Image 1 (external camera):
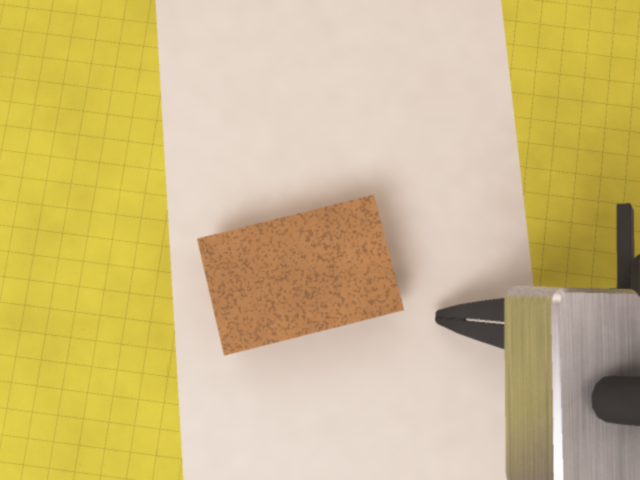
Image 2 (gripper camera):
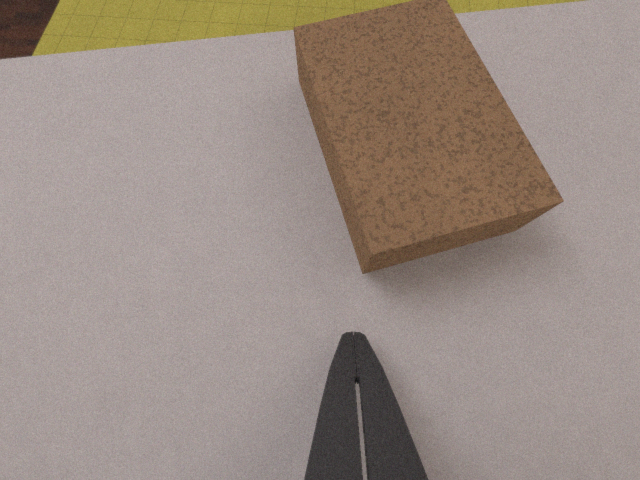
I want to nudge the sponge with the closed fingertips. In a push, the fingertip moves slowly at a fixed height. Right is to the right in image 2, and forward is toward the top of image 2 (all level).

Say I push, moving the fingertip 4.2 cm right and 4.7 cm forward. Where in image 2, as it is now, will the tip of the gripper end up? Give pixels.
(447, 221)

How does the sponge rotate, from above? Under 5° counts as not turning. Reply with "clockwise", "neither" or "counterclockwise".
counterclockwise
